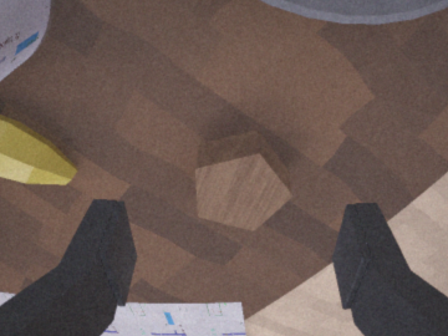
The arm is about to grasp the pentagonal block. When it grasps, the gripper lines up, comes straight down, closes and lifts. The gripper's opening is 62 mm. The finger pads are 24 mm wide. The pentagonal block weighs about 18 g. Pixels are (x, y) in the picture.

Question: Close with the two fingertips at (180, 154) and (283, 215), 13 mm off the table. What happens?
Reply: It's held firmly, and lifts cleanly.
